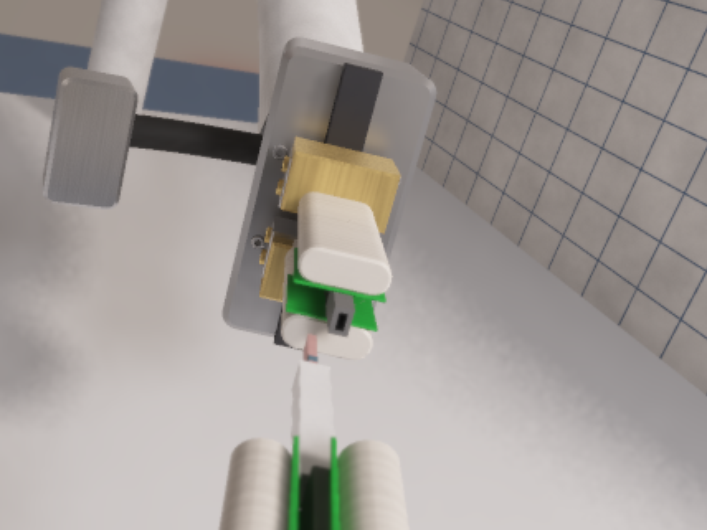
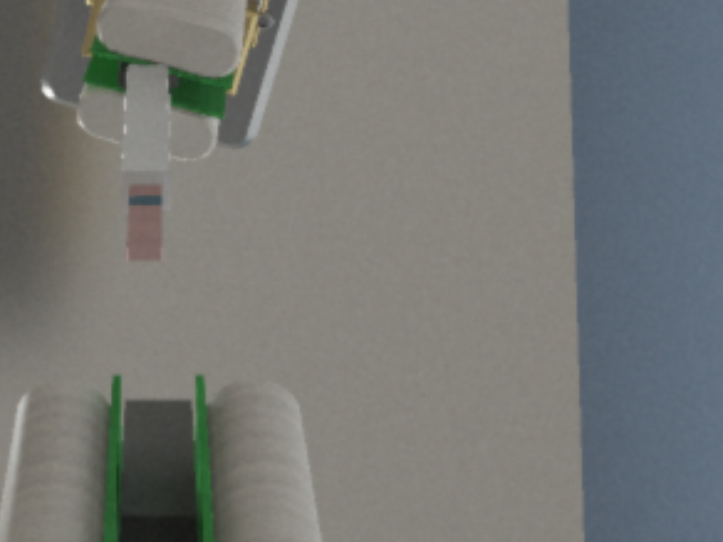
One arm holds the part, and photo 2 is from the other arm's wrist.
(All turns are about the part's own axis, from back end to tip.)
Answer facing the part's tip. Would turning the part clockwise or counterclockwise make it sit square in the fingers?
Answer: clockwise

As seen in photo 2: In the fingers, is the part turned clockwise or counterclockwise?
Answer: counterclockwise

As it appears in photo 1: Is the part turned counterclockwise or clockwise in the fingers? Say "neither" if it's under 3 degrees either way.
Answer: clockwise

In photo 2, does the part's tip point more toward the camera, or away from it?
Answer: toward

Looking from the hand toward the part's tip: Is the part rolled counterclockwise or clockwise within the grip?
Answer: clockwise
